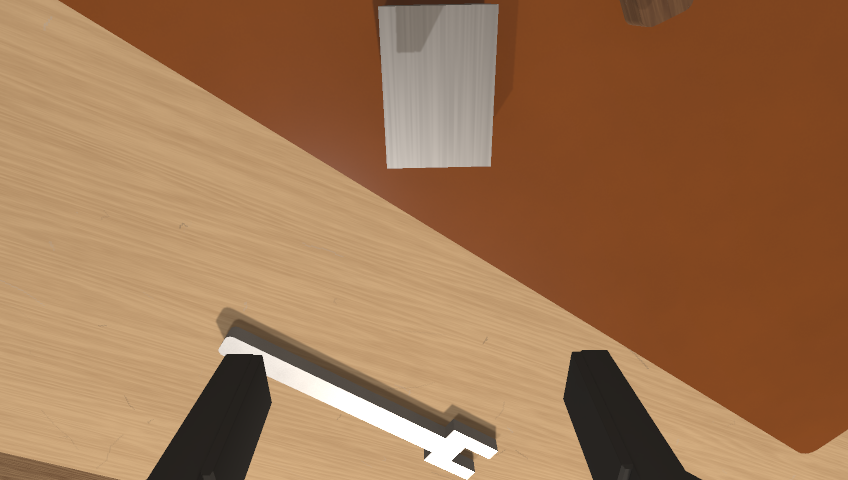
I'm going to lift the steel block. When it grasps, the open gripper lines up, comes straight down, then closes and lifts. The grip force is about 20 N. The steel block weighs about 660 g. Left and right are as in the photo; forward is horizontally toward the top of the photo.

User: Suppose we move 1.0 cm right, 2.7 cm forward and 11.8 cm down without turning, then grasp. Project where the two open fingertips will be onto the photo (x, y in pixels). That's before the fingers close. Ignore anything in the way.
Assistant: (361, 124) and (518, 123)

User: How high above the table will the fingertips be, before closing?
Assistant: 1.7 cm

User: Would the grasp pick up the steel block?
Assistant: Yes.
